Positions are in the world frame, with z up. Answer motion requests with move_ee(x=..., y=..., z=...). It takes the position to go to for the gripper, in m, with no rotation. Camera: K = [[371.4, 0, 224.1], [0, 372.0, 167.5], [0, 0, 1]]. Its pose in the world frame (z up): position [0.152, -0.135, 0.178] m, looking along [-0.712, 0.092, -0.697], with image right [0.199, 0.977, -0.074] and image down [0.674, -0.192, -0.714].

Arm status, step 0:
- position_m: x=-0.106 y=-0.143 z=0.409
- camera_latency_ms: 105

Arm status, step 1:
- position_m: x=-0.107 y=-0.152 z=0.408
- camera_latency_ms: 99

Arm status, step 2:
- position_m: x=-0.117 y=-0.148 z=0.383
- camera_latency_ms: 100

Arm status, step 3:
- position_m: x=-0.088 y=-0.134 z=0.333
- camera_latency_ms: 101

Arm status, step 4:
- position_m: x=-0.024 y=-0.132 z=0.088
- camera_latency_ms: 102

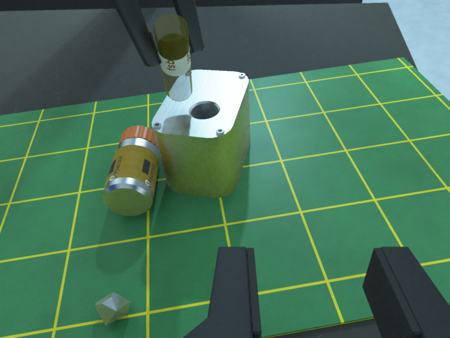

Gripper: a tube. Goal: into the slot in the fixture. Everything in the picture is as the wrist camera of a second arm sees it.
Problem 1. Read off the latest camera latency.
102 ms

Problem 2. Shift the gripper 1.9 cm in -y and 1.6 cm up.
move_ee(x=-0.024, y=-0.151, z=0.104)
